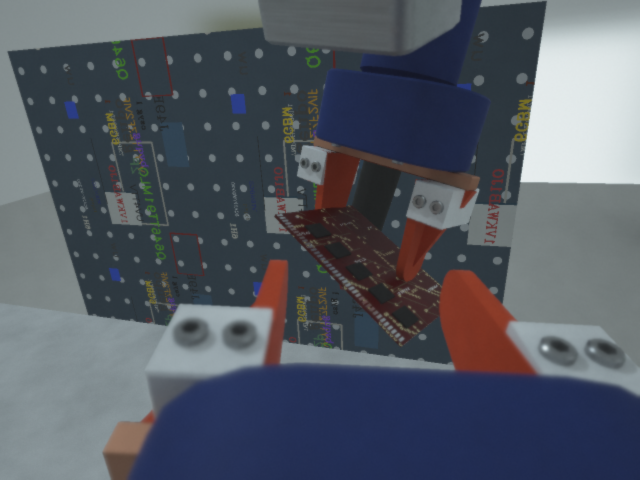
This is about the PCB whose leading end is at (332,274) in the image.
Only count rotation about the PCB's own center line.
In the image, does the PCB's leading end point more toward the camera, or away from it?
Toward
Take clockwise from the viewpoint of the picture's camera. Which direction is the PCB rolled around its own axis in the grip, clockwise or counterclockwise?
Clockwise
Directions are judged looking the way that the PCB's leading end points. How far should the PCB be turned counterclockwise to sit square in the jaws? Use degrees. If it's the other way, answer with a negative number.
-20.7
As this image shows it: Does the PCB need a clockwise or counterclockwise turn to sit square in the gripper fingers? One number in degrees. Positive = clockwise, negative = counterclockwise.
-20.7
